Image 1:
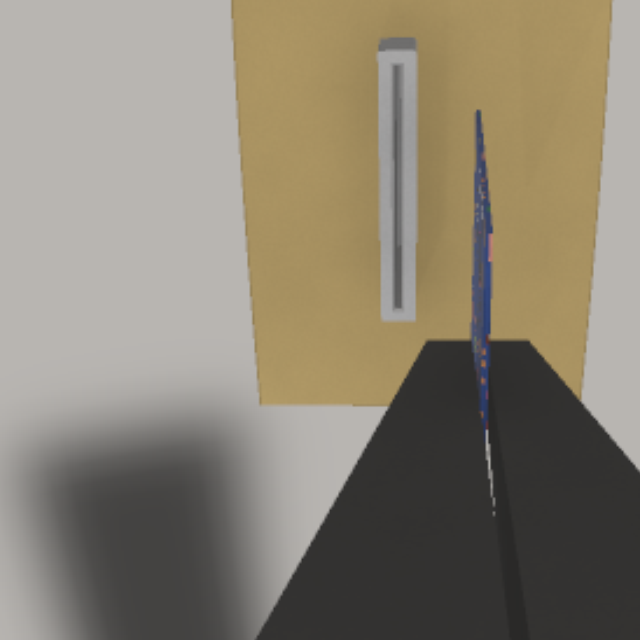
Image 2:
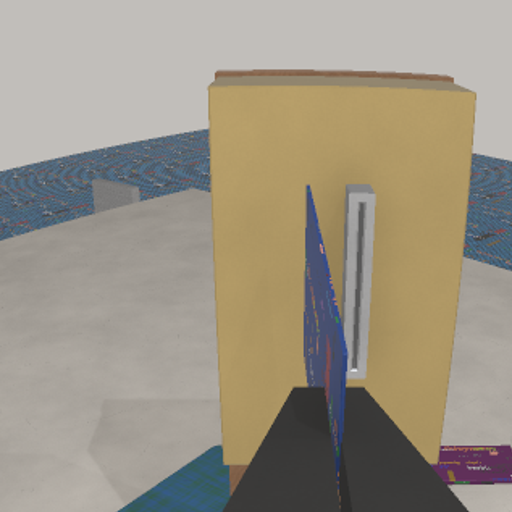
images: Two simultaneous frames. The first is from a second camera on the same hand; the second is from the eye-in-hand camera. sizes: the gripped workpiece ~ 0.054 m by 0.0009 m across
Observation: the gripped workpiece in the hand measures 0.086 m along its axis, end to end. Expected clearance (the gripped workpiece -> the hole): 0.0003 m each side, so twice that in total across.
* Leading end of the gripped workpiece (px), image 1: (475, 238)
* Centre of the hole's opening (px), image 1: (397, 192)
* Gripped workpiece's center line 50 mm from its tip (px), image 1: (479, 329)
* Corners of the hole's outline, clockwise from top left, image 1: (393, 69), (401, 69), (402, 305), (395, 305)
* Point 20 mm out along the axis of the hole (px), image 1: (396, 230)
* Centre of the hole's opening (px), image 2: (358, 290)
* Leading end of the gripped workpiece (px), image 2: (306, 271)
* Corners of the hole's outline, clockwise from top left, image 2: (359, 206), (364, 206), (356, 367), (352, 367)
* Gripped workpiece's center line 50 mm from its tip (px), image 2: (321, 367)
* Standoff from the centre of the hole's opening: 6 mm
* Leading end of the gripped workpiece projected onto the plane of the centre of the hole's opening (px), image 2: (305, 265)
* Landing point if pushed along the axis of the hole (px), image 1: (474, 228)
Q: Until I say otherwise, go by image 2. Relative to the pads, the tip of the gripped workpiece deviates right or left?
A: Left
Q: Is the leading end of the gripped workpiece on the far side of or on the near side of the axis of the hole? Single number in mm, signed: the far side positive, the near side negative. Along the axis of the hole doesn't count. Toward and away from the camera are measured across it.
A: -11
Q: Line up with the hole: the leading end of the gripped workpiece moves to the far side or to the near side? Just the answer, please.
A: Far side
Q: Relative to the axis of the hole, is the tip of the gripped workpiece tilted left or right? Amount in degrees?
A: Left, 1°
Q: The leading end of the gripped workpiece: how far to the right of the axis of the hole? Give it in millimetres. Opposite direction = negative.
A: -14
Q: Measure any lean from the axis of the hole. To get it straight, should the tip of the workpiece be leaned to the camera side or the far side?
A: Lean it 7° to the far side.
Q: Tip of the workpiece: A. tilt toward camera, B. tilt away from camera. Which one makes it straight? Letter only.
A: B
